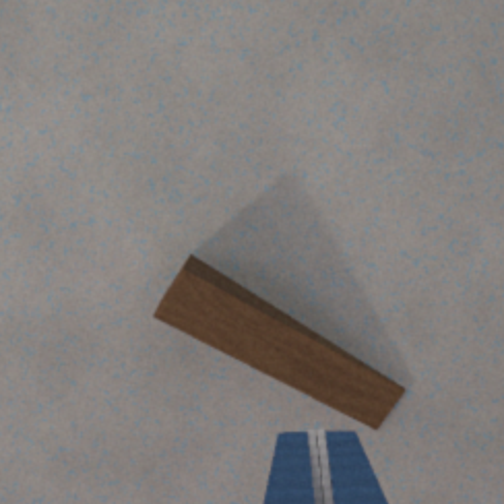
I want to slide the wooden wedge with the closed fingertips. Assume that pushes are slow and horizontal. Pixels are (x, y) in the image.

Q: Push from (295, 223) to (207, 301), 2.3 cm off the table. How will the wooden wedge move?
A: It slides, and turns counterclockwise by about 20° (seen from above).
